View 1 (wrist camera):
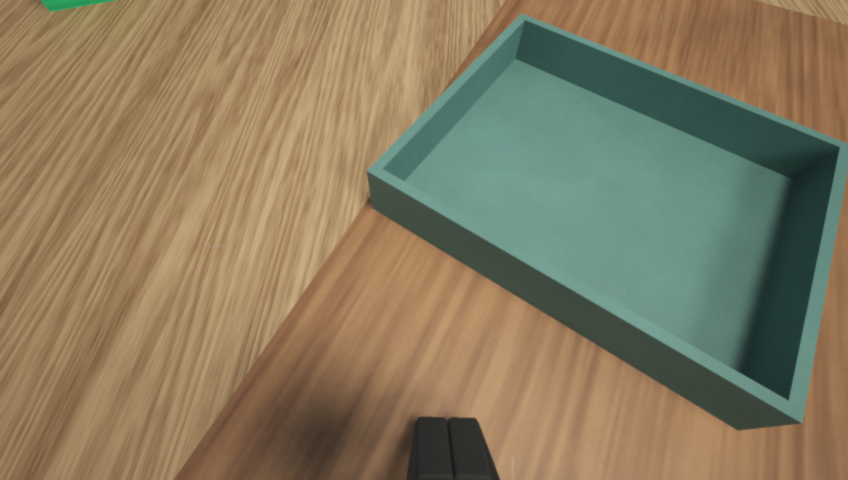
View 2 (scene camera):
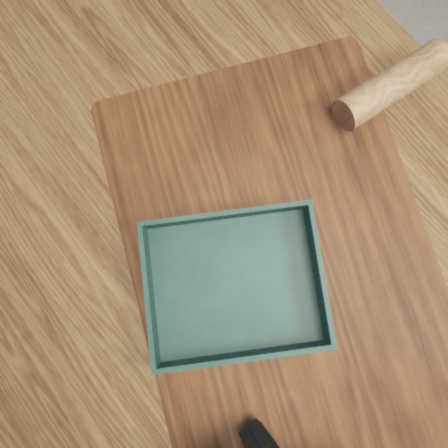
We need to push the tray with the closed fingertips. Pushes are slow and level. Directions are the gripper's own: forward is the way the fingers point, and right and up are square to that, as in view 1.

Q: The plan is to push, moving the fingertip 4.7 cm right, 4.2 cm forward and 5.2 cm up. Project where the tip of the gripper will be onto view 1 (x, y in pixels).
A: (570, 241)

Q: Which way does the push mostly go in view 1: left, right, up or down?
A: up

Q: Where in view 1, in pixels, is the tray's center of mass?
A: (601, 185)

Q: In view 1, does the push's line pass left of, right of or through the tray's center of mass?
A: Through it

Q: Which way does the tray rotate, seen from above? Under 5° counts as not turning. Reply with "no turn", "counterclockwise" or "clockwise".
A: no turn
